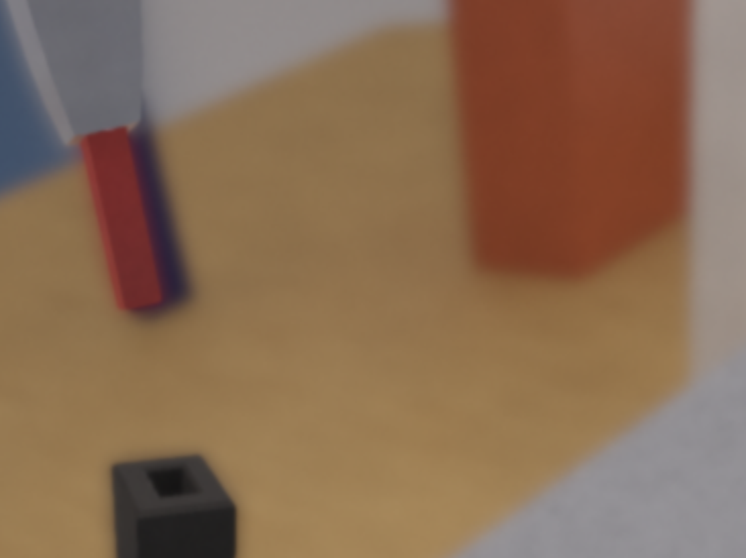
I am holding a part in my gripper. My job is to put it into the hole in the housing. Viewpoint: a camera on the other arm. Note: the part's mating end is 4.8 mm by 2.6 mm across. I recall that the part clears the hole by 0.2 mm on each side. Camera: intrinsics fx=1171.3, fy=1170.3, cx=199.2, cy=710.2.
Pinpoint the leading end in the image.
(139, 307)

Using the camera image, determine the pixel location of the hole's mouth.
(171, 479)

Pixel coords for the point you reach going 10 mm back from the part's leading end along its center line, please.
(104, 146)

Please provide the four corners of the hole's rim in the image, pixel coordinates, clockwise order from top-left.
(144, 468), (182, 464), (199, 491), (160, 496)

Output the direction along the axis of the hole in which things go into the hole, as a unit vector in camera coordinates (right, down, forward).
[0.00, 0.81, 0.58]

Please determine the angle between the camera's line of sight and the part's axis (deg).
88 degrees

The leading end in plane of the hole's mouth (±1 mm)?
no

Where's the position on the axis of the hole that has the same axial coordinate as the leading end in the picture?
(167, 295)

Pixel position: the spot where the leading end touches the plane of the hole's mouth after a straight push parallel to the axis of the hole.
(145, 495)

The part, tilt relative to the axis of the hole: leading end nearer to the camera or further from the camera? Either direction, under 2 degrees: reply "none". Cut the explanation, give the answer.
nearer

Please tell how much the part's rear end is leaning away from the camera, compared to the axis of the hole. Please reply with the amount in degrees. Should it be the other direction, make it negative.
+14

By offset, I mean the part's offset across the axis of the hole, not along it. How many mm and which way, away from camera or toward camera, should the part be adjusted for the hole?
2.7 mm away from the camera.

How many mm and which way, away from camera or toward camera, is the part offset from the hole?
2.7 mm toward the camera.

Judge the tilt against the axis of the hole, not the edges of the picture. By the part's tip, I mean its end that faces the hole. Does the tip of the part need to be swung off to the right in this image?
No.

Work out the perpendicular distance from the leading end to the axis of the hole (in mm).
3.4 mm
